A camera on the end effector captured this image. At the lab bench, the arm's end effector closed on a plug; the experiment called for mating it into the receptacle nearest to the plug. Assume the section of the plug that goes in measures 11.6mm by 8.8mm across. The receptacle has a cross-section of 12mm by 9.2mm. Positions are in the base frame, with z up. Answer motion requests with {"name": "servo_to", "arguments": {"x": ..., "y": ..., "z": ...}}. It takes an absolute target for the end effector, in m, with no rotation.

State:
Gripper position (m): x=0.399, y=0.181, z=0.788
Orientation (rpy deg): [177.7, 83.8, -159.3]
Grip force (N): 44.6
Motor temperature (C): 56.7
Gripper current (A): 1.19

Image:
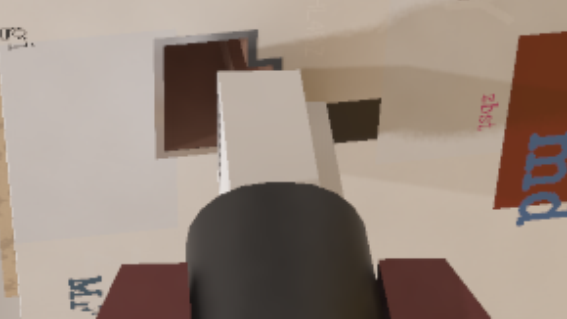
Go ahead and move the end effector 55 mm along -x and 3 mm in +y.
{"name": "servo_to", "arguments": {"x": 0.344, "y": 0.184, "z": 0.788}}
